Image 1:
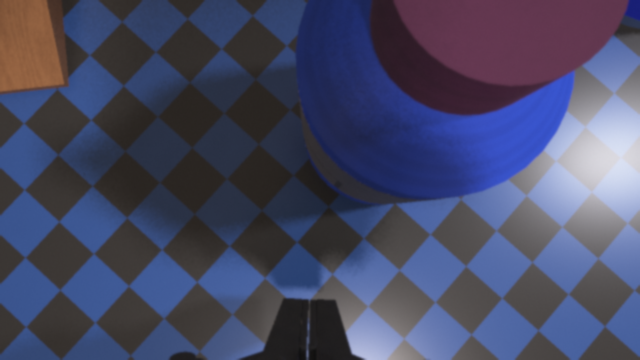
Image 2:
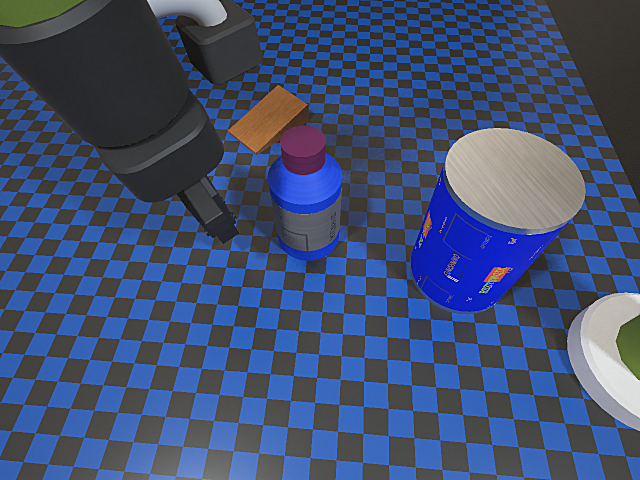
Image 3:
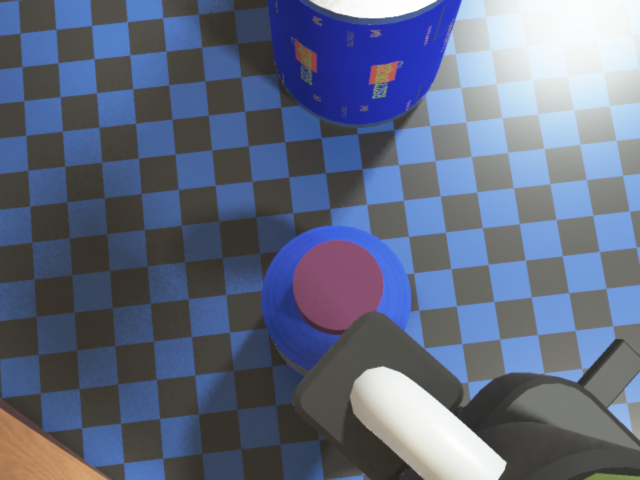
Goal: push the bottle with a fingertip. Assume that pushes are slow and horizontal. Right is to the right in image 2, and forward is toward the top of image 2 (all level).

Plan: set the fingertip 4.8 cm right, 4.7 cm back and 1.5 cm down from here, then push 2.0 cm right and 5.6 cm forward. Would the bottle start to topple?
No.
